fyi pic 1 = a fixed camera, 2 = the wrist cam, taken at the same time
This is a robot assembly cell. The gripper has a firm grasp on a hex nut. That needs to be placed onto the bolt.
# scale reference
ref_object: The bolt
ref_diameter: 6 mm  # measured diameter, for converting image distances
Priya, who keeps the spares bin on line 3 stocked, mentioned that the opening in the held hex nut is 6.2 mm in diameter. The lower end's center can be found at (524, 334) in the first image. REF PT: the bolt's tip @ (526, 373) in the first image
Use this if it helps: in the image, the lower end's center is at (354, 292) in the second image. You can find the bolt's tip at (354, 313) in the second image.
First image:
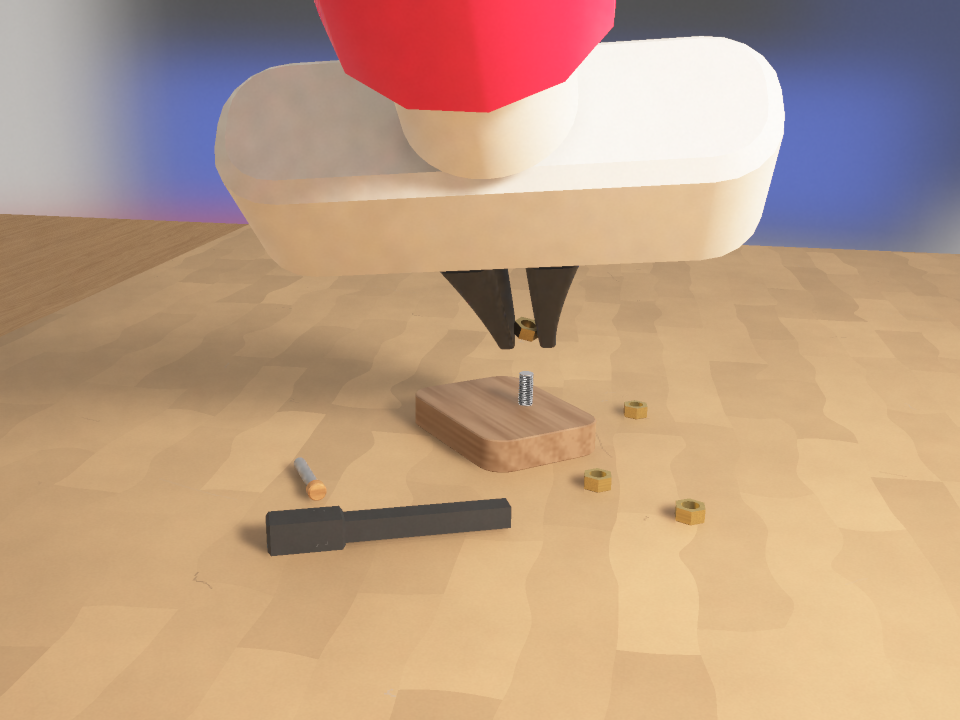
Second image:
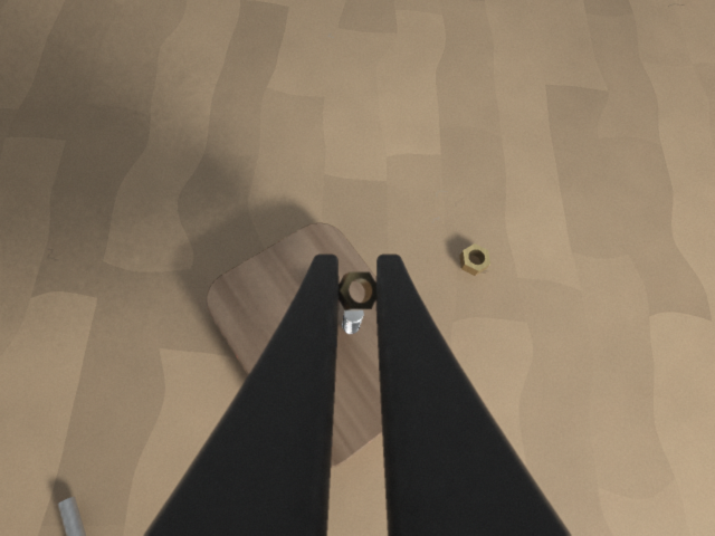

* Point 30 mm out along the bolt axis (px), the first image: (528, 300)
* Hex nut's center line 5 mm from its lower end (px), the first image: (528, 324)
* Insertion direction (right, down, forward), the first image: [-0.02, 0.96, 0.29]
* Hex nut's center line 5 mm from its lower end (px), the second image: (360, 290)
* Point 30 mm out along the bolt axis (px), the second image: (363, 275)
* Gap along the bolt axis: 15.8 mm
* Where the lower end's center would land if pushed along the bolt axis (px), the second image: (350, 310)
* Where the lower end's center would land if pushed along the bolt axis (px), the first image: (523, 372)
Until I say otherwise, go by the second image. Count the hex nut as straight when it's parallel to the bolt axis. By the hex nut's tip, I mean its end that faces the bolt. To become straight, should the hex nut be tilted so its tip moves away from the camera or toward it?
It should be tilted so its tip moves toward the camera.
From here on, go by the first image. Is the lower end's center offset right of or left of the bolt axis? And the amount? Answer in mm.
Left, 1.2 mm
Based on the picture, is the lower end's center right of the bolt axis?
No
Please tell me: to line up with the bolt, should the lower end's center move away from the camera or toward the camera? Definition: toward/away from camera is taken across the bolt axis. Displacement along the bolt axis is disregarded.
Toward
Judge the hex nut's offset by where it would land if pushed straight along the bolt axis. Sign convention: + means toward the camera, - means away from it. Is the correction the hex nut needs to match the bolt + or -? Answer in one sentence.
The correction is +.
